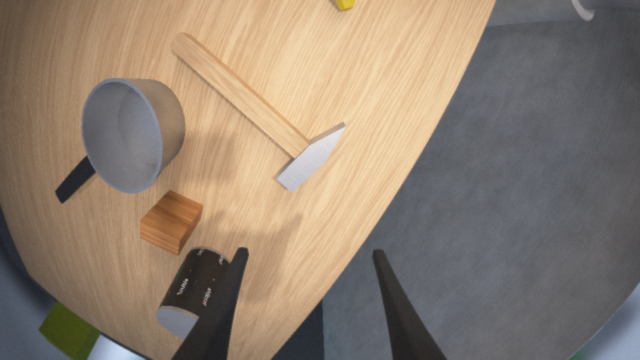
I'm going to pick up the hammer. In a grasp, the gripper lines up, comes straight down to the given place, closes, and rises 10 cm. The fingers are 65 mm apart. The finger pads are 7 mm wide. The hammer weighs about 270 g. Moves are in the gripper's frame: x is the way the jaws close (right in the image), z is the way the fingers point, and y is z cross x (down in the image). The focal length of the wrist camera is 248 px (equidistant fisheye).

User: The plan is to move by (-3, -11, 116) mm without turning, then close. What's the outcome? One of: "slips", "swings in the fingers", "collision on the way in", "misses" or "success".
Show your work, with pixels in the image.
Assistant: Open fingertips: (273, 155) and (345, 156)
Their height above the table: 28 mm
Way in: clear.
Between the pads: nothing. They close 7 mm short of it.
Answer: misses
